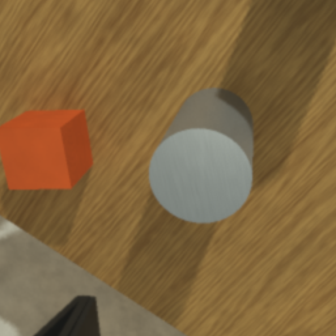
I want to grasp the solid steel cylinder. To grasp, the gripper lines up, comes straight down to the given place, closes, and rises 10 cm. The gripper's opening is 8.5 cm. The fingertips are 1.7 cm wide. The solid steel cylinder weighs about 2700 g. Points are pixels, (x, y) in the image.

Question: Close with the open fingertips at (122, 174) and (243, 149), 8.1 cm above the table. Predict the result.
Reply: A finger hits the solid steel cylinder on the way in.
